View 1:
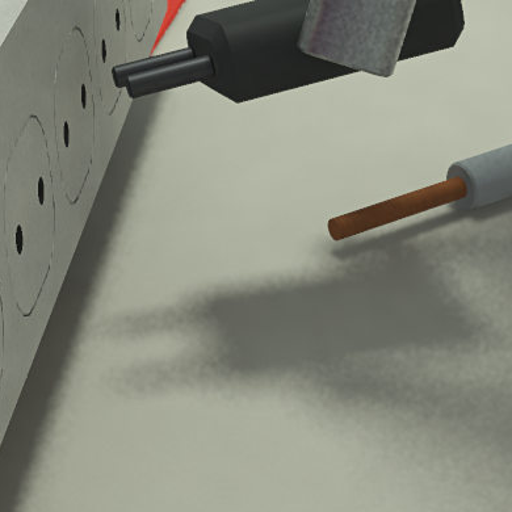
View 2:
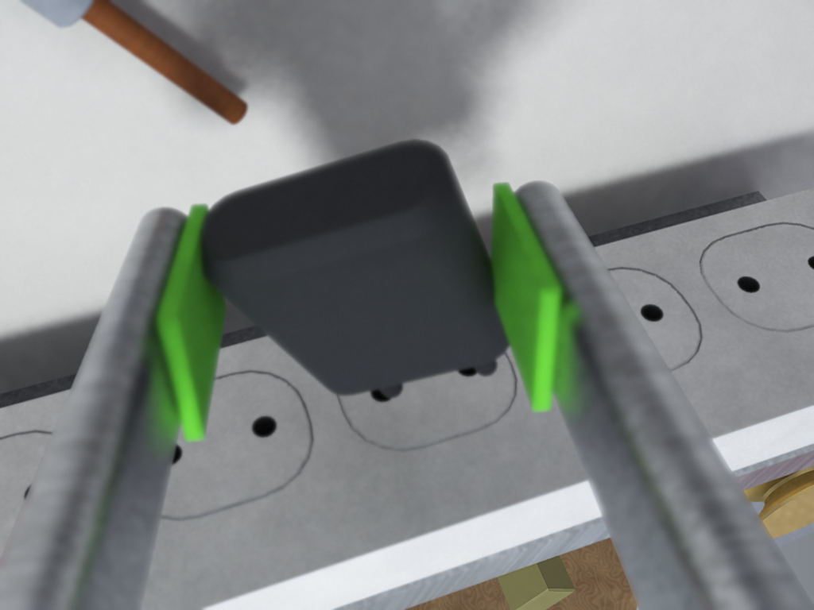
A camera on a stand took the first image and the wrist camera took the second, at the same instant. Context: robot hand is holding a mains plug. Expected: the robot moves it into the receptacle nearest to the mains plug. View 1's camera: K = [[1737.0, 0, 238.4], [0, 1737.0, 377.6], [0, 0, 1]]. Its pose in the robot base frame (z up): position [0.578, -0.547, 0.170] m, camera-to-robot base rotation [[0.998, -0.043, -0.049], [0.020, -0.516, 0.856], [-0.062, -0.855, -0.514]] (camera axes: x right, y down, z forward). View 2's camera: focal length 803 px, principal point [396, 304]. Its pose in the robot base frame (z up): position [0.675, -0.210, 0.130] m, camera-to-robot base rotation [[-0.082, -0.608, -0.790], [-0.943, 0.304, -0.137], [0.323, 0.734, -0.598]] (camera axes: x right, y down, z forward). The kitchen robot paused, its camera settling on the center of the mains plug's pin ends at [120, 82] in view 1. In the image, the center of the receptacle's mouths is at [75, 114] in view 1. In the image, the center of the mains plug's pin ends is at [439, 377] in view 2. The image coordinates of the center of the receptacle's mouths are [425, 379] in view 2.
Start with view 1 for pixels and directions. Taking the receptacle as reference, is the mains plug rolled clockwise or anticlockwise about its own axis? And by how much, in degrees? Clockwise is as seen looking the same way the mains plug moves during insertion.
14° clockwise
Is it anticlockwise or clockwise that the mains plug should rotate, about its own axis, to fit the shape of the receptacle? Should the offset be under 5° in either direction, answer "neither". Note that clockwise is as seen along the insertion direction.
Anticlockwise
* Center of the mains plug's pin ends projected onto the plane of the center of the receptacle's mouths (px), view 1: [71, 84]
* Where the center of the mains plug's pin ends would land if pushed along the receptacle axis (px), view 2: [438, 403]
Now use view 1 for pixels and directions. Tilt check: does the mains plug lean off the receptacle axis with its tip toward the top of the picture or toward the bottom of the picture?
Down
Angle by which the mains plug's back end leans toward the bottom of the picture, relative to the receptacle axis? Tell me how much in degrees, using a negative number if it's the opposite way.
-13
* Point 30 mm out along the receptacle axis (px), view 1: [229, 111]
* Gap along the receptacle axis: 9.5 mm
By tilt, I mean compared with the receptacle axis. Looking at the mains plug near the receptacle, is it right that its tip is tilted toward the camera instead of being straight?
Yes
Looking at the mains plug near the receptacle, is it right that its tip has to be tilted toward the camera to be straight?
No
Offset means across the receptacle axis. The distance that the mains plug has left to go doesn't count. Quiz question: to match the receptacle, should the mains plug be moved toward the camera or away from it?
Away from it
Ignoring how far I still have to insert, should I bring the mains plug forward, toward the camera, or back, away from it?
I should bring it back.
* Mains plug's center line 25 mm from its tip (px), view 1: [245, 50]
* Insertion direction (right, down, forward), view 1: [-0.99, 0.00, 0.11]
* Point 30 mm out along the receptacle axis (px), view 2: [428, 286]
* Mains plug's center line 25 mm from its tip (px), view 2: [402, 326]
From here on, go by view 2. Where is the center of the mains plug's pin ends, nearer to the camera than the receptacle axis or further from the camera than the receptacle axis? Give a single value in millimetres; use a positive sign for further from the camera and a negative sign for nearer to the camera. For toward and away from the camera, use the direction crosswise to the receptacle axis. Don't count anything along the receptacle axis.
-5.8
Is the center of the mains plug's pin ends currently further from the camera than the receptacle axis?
No
